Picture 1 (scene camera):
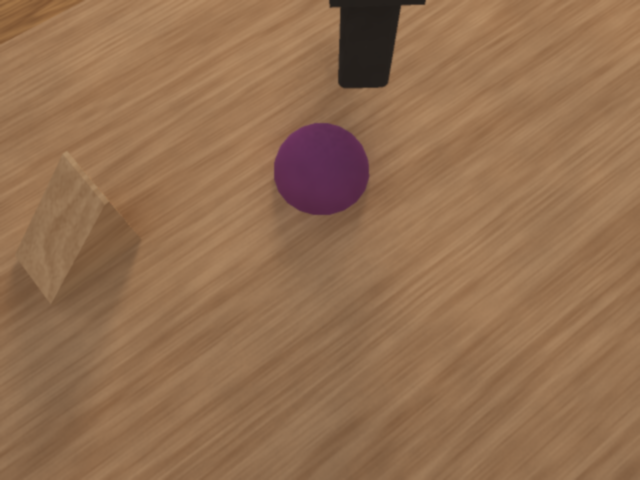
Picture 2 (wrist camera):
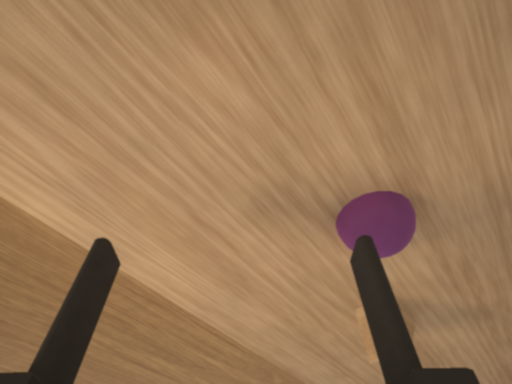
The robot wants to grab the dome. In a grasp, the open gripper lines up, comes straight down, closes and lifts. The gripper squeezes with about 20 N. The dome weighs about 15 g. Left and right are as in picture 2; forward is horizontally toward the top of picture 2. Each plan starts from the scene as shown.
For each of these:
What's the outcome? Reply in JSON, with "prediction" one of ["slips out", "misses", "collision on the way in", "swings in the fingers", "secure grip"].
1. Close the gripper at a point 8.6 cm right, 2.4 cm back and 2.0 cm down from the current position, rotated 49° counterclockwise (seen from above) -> {"prediction": "slips out"}
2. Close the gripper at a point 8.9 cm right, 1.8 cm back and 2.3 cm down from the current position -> {"prediction": "slips out"}
